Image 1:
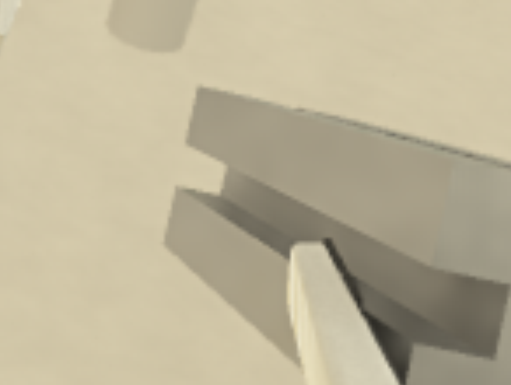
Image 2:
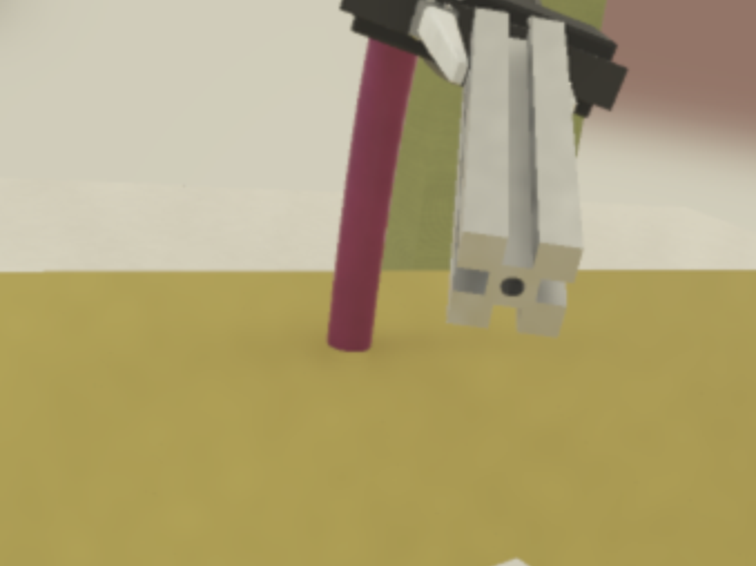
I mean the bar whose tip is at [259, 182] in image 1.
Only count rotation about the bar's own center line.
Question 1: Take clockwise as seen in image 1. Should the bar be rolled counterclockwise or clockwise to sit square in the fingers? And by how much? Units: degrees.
11 deg counterclockwise
